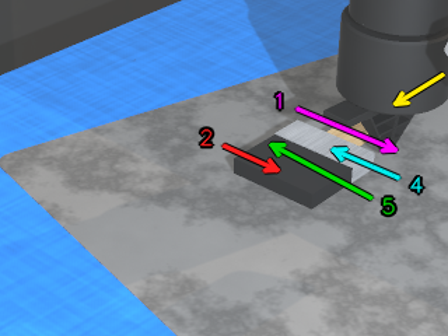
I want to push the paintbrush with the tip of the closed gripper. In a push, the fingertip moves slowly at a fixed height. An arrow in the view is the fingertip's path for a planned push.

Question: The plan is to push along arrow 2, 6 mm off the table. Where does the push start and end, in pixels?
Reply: From (224, 145) to (277, 170)

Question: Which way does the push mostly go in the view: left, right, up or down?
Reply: right

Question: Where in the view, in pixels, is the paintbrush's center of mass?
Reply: (330, 146)

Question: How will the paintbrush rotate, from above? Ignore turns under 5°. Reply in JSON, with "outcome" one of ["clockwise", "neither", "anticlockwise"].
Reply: {"outcome": "anticlockwise"}
